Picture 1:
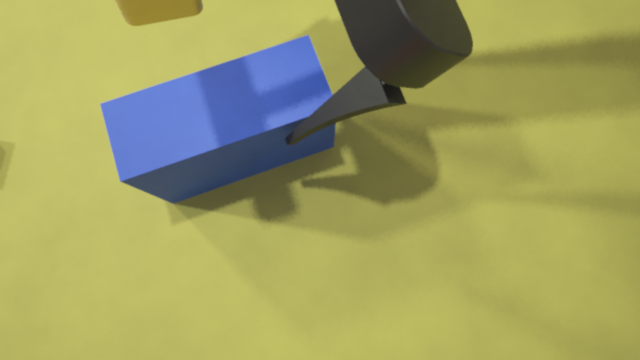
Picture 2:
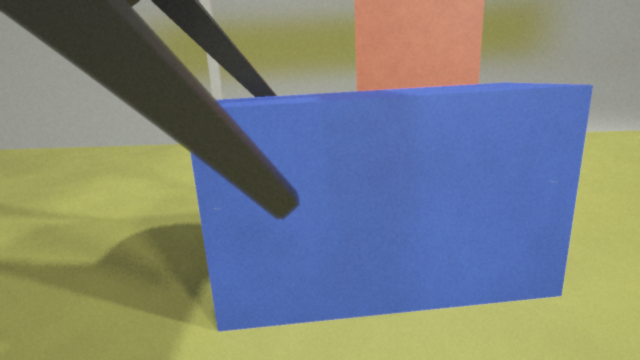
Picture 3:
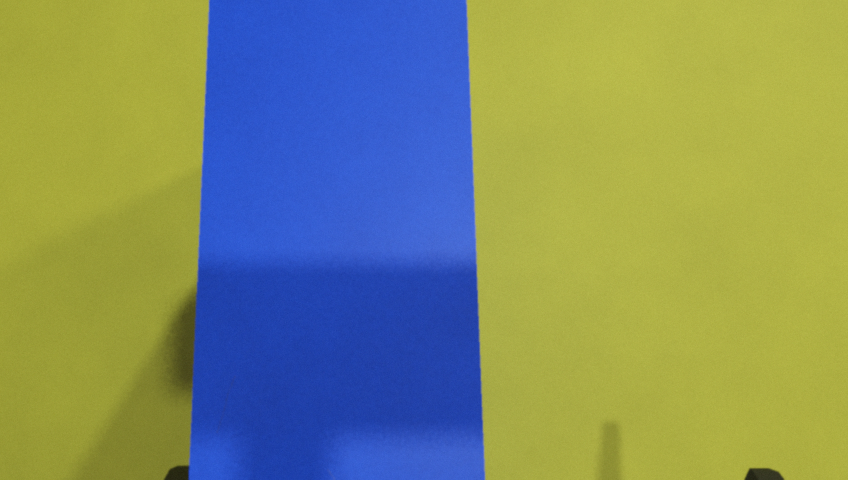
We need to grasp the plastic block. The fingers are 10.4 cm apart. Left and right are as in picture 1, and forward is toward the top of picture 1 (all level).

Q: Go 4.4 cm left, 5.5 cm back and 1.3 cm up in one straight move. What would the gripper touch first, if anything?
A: Nothing
